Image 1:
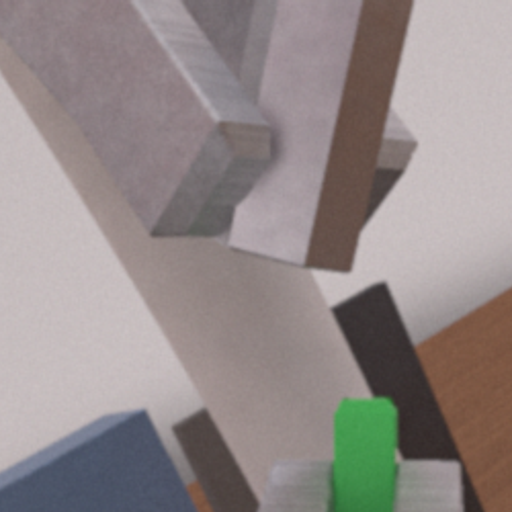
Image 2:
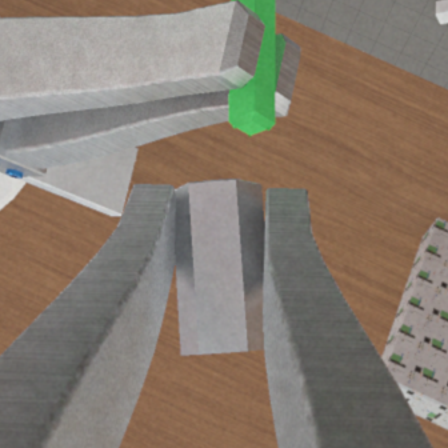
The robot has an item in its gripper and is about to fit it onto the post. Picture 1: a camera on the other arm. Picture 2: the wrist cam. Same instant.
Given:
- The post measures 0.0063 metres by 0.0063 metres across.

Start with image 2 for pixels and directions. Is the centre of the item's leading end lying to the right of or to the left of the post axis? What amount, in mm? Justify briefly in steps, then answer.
Leading end at [216, 187], post at [251, 128]
Gap along the axis ≈ 14.7 mm
Pushed straight on, it lands at [218, 110]
Its miss has a component of 33.7 px to the left
Scale that way ≈ 5.61 px/mm
Offset = 33.7 / 5.61 = 6.0 mm
Final answer: 6.0 mm left
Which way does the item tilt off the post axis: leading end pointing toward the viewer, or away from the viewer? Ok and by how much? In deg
14 deg toward
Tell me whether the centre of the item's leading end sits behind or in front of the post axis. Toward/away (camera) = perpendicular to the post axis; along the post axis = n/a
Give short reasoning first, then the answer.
Image 2: leading end at [216, 187], post at [251, 128]
Image 1: leading end at [279, 255], post at [365, 399]
Let g be the gap along the axis, d the offset away from image 2's camera, and s the offset to the right in image 2
s ≈ -6.0 mm
In image 2 it looks 9.8 mm out along the axis: 0.88 g + 0.47 d + 0.01 s = 9.8
In image 1 it looks -8.9 mm across the axis (right is positive): 0.73 d + 0.68 s = -8.9
Solving: g = 14.7 mm, d = -6.6 mm
Final answer: In front
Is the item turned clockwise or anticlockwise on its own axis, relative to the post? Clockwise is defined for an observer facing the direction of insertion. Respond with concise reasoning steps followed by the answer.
Across its leading end, its midline runs from [174, 190] to [258, 183]
Matched to the post, that would run from [185, 194] to [249, 179]
So it's rolled about 35° clockwise
Final answer: Clockwise
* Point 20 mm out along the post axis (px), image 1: [366, 203]
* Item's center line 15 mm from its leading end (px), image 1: [311, 106]
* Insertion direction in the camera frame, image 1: [-0.01, 0.98, 0.17]
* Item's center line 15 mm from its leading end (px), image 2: [222, 276]
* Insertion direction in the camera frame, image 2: [0.01, -0.93, 0.37]
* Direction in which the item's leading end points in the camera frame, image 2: [-0.07, -0.99, 0.14]
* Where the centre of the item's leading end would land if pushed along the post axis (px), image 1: [280, 399]
